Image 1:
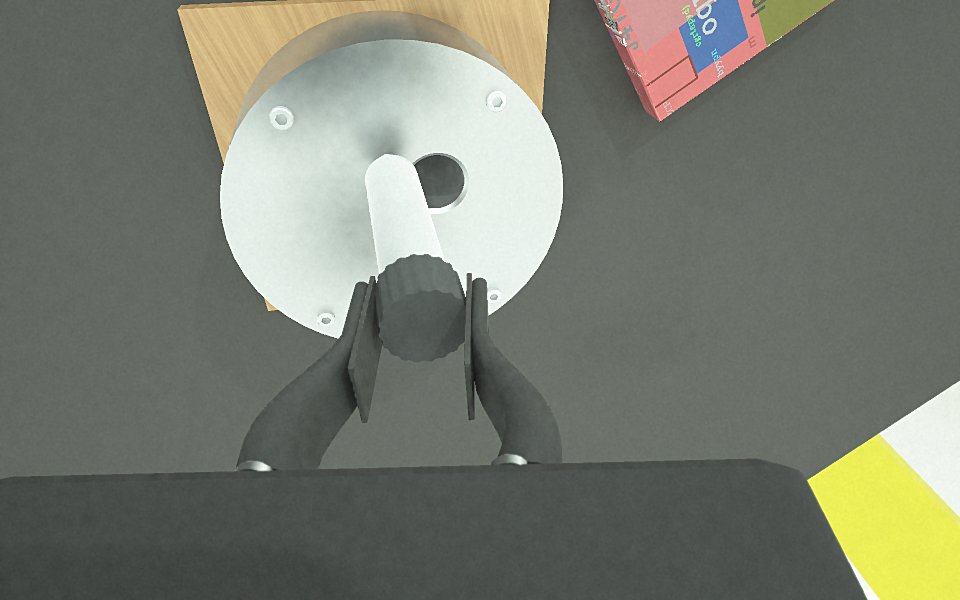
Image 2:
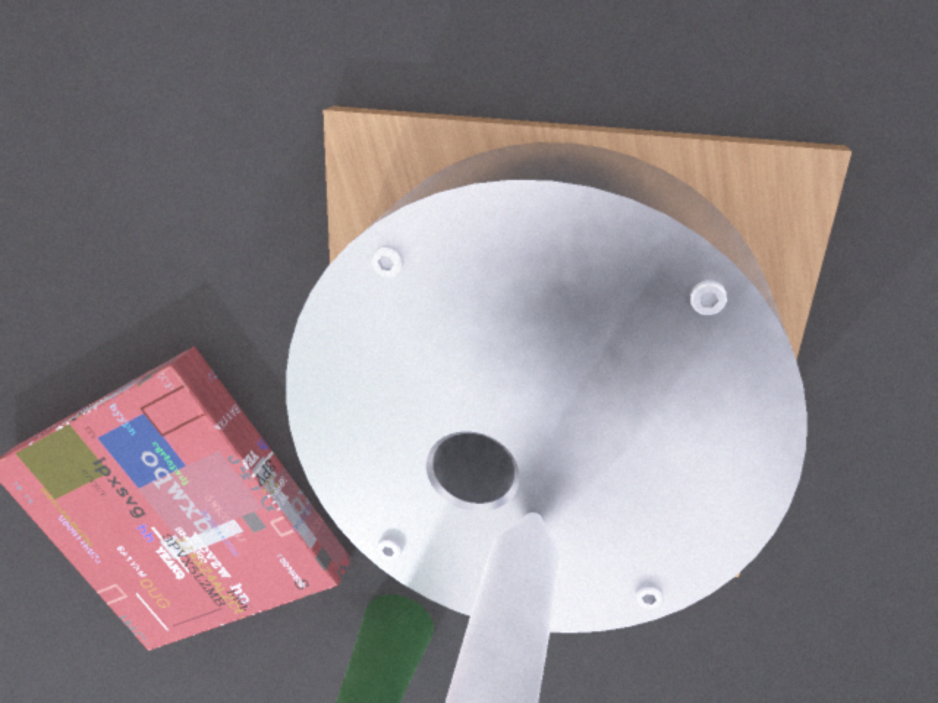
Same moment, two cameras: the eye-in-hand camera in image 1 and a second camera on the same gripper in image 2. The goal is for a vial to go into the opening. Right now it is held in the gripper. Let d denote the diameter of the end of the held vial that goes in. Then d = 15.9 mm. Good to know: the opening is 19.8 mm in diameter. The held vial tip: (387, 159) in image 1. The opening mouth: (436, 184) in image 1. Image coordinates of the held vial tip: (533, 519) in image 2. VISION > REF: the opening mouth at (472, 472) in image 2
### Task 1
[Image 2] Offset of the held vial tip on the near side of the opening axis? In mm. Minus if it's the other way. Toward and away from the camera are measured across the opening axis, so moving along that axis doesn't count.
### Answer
-7.8
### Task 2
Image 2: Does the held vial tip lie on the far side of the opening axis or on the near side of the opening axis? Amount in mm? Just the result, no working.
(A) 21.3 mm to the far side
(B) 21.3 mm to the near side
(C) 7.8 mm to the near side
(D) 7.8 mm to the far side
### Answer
D
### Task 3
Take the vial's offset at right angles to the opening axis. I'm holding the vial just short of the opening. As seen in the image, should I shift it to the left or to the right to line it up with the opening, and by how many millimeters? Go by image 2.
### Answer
To the left, 17.0 mm
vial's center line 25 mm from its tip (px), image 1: (395, 196)
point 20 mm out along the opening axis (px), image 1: (446, 213)
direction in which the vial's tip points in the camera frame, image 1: [-0.22, -0.61, 0.76]
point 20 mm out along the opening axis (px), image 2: (452, 525)
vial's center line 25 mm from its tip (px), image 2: (517, 592)
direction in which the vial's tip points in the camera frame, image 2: [0.22, -0.44, 0.87]
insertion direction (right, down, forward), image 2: [0.22, -0.44, 0.87]
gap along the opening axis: 0.1 mm
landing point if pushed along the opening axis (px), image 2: (534, 519)
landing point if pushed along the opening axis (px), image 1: (387, 159)
